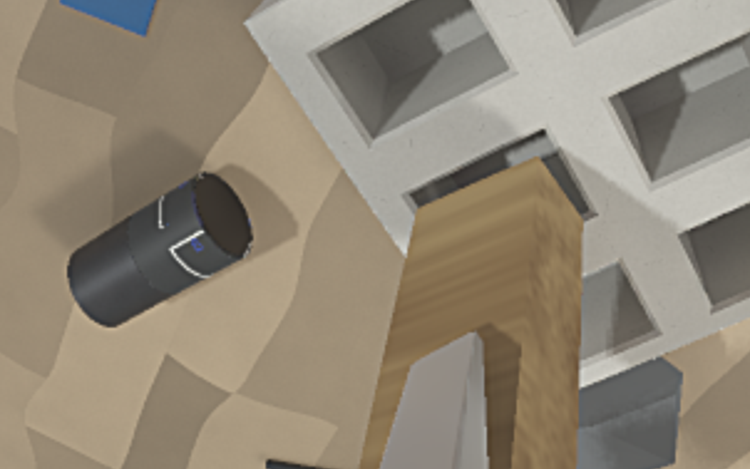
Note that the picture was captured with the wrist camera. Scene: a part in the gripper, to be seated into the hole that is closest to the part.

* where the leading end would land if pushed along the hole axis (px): [500, 203]
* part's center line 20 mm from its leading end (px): [490, 283]
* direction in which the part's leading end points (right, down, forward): [0.09, -0.69, 0.72]
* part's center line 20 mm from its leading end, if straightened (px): [499, 267]
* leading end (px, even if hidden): [500, 211]
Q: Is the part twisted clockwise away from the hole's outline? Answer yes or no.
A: No
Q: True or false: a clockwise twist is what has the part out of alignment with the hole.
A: False
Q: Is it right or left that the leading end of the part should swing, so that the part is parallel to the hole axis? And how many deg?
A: left, 4°
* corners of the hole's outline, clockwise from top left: [408, 196], [544, 130], [590, 213], [459, 273]
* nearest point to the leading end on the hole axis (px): [500, 212]
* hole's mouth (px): [500, 205]
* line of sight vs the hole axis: 29°
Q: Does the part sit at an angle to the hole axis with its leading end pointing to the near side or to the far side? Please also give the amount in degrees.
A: near side, 11°
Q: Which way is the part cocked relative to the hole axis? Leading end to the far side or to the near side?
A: near side
